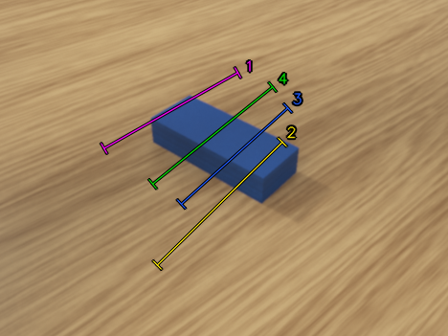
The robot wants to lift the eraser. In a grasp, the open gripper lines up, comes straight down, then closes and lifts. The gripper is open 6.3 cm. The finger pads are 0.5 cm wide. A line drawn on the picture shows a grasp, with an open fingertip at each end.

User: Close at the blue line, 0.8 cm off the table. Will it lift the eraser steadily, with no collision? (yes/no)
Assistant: yes
